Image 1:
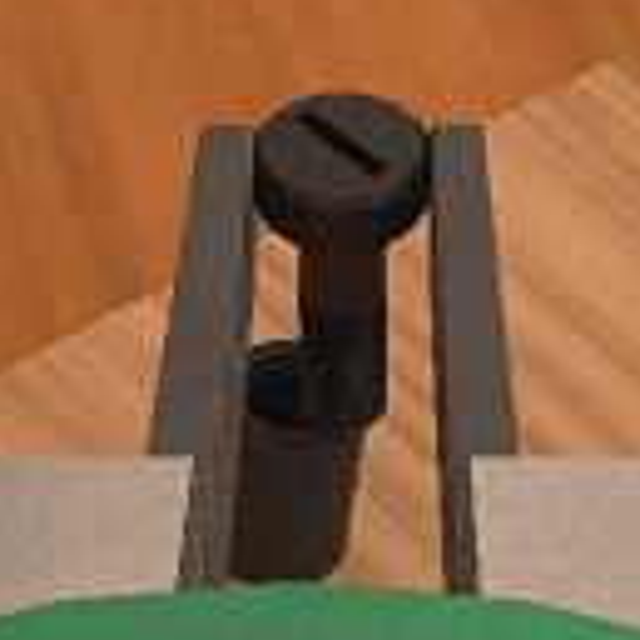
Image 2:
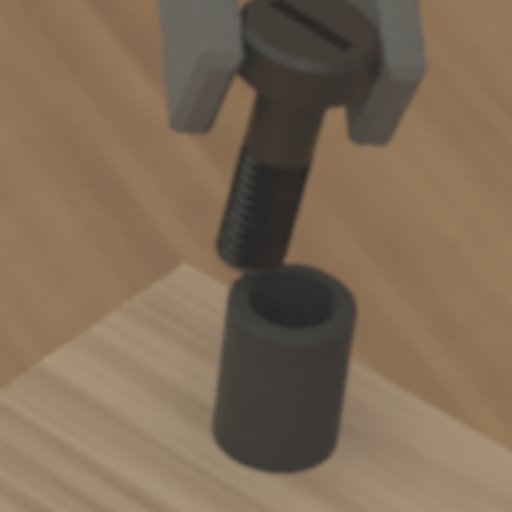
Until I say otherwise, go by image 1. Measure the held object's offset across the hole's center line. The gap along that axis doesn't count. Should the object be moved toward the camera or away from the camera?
away from the camera
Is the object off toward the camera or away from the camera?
toward the camera
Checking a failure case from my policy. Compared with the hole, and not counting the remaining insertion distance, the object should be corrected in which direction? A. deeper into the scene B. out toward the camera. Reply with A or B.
A
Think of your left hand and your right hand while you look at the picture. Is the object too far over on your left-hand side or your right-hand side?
It's too far over on the right-hand side.
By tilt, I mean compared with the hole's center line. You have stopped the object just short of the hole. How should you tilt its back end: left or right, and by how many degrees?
Right, 7°
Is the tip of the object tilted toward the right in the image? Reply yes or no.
yes
